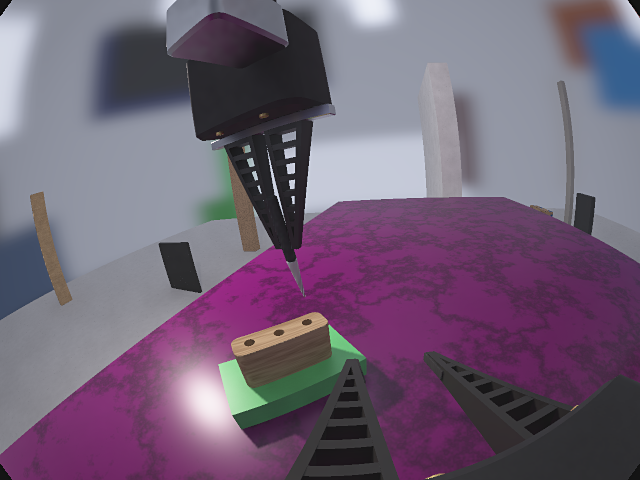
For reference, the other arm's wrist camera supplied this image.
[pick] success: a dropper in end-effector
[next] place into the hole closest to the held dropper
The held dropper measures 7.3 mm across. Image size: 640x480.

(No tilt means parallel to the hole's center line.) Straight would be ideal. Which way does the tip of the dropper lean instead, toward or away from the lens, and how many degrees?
Away from the lens, 9.5°

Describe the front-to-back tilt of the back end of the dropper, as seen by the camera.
Leaning toward the camera

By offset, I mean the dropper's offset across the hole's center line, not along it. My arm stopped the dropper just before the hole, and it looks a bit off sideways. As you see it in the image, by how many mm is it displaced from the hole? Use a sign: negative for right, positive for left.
-1.4 mm

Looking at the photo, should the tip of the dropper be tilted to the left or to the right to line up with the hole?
To the left.

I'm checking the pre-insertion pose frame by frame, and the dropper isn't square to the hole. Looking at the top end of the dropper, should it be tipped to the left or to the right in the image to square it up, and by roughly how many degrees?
To the right, about 8.4°
